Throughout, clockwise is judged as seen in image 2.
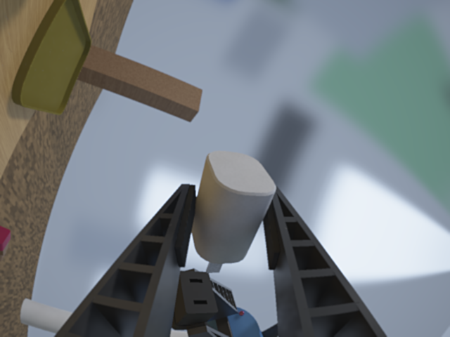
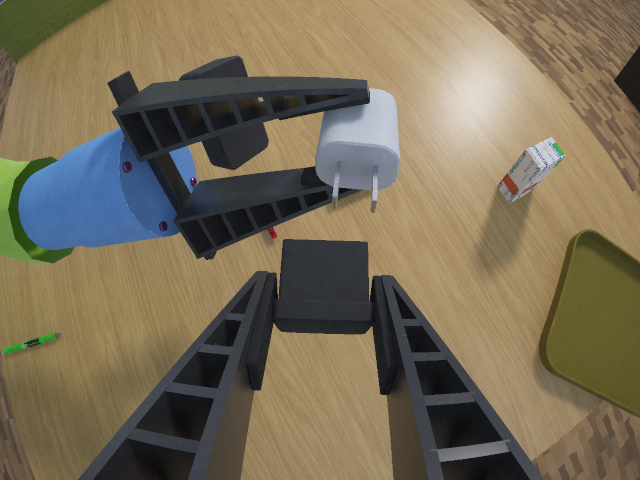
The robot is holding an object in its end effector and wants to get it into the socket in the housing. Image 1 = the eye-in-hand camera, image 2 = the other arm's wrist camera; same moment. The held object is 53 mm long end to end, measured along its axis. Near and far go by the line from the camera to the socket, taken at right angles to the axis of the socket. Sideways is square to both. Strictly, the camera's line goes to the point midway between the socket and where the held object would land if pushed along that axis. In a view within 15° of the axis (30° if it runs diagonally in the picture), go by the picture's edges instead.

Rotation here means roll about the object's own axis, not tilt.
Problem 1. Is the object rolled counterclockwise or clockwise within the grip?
Clockwise
